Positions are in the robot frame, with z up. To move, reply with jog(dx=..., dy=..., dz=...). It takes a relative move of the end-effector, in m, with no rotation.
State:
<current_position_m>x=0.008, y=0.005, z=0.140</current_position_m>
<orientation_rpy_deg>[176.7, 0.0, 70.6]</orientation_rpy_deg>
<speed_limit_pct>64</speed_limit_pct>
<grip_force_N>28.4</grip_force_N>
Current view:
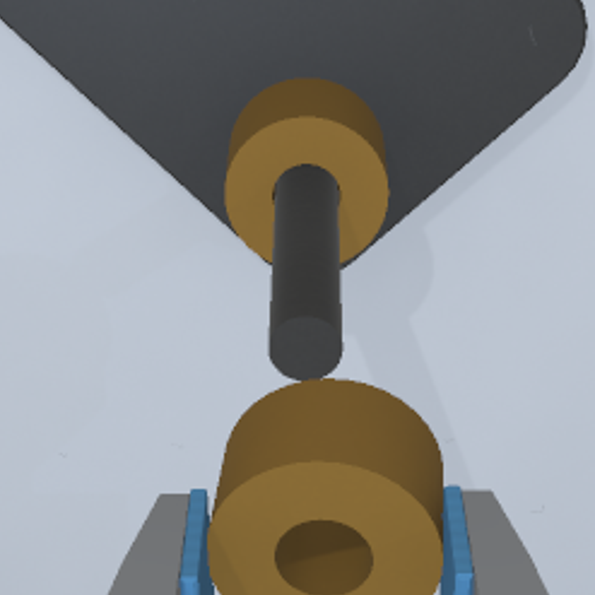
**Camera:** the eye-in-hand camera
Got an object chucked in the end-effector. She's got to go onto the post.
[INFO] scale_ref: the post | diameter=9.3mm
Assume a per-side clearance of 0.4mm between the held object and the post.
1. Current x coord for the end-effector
0.008 m

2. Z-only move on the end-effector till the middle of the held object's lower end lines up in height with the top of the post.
jog(dx=0.000, dy=0.000, dz=-0.026)

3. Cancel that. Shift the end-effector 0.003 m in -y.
jog(dx=0.000, dy=-0.003, dz=0.000)

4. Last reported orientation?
[176.7, 0.0, 70.6]
